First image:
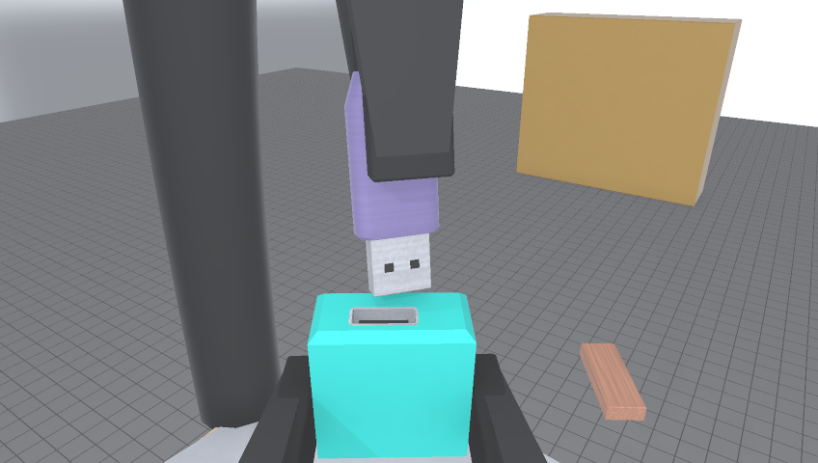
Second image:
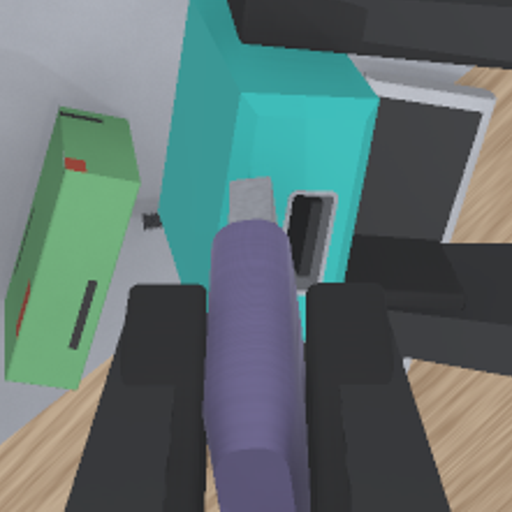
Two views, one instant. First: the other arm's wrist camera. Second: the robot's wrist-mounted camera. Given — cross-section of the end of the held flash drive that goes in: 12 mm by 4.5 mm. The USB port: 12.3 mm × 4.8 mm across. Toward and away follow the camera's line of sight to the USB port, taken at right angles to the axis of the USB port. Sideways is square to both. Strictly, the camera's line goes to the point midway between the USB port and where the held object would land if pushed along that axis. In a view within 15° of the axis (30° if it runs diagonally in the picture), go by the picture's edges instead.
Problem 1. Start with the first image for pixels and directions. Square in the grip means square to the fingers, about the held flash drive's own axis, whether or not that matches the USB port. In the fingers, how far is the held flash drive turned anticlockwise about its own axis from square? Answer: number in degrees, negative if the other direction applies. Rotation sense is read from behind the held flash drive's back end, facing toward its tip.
7
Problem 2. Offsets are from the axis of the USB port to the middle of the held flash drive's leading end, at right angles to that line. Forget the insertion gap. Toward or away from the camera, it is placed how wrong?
Too far away from the camera
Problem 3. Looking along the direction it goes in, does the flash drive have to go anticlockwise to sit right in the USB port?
No
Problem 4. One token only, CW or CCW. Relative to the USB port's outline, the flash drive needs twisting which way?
CW
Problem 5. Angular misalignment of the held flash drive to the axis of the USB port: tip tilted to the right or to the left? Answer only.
Right
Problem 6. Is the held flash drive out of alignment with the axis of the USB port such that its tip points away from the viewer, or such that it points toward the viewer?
Toward
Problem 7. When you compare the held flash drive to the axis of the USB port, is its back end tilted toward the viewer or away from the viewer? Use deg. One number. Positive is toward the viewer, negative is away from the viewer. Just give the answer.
-13
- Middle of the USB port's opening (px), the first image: (383, 316)
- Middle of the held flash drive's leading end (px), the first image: (400, 289)
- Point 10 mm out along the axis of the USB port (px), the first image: (383, 272)
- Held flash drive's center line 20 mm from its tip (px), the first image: (394, 192)
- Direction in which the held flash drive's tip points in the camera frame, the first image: [0.05, 0.96, 0.26]
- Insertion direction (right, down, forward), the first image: [-0.01, 0.88, 0.47]
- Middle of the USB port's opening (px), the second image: (305, 243)
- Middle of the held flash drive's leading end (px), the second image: (257, 225)
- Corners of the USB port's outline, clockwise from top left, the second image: (293, 194), (334, 195), (316, 290), (276, 290)
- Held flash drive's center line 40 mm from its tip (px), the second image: (258, 487)
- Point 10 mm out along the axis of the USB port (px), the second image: (329, 292)
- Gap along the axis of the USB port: 1.8 mm
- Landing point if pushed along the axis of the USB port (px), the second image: (253, 216)
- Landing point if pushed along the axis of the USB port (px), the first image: (400, 296)
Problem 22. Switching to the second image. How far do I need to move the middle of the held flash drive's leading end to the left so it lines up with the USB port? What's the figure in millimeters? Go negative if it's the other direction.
-3.9
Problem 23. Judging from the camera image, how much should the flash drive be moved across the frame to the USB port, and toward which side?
3.9 mm toward the right
